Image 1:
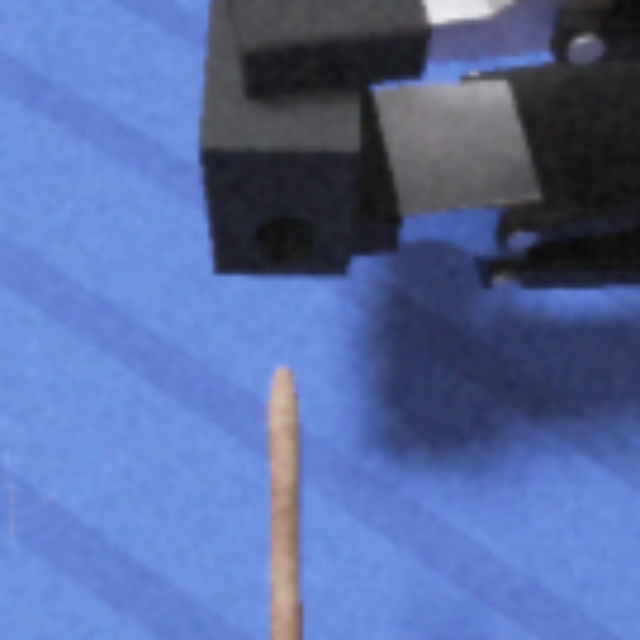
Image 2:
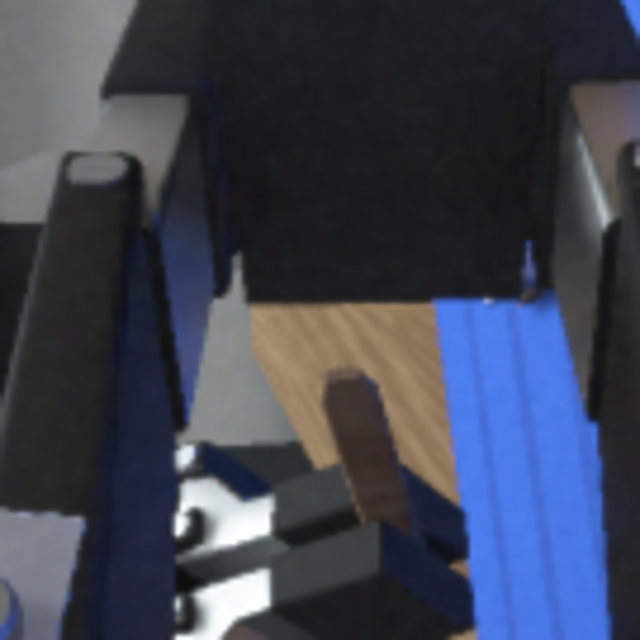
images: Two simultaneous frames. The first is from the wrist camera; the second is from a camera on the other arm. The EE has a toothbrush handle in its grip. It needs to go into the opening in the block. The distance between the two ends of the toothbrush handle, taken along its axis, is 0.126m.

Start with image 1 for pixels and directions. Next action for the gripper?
Tilt the toothbrush handle's tail end 2° to the left and 9° nearer to the camera, pivoting on its leading end. Shift the toothbrush handle 11.0 mm further from the camera. Then guide it straight in.
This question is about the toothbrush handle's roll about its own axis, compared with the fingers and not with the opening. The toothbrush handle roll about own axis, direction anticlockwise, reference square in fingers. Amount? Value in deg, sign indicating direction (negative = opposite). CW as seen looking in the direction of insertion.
0
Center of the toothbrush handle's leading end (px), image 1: [283, 373]
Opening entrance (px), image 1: [285, 241]
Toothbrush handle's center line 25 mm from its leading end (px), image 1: [286, 599]
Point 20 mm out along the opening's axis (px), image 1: [280, 384]
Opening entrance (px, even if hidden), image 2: [429, 249]
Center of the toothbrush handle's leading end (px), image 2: [342, 373]
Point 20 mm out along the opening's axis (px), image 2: [427, 352]
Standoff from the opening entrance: 23.5 mm
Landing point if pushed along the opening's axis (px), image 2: [334, 255]
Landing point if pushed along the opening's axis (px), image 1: [289, 195]
